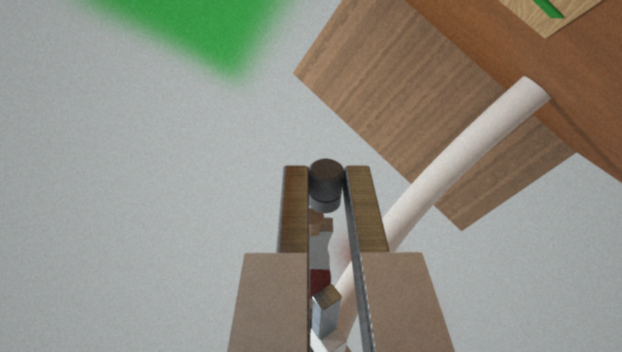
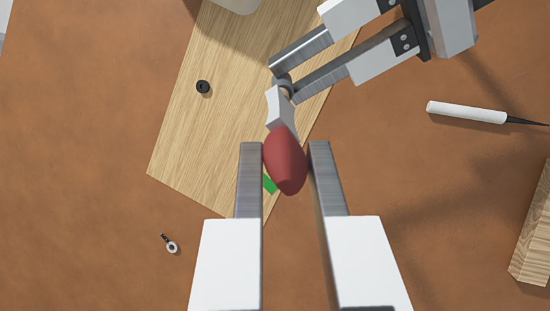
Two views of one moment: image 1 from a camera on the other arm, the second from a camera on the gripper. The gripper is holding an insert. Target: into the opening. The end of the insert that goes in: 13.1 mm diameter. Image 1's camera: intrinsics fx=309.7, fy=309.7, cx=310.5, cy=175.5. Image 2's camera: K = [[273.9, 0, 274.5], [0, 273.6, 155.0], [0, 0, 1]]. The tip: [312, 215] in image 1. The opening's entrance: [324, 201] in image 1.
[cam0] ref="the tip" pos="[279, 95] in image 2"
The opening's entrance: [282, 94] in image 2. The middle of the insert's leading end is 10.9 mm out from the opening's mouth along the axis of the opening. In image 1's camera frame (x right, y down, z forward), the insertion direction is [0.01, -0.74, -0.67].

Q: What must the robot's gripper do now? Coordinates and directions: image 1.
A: Move the insert 0.006 m to the right and 0.001 m further from the camera. Then push it straight in.
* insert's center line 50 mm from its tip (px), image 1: [311, 264]
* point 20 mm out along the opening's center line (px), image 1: [323, 225]
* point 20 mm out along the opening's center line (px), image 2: [284, 108]
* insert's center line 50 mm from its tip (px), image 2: [283, 137]
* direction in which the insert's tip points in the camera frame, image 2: [-0.03, -0.68, 0.74]
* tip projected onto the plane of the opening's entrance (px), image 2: [279, 87]
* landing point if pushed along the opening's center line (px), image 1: [312, 202]

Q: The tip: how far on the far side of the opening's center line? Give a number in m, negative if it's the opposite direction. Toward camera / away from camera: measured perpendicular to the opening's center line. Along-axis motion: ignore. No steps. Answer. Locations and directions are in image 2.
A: -0.006

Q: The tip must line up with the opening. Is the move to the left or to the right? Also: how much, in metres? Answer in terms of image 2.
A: right, 0.002 m

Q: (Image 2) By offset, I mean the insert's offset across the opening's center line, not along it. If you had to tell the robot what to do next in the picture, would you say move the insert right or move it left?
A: I'd say move it right.
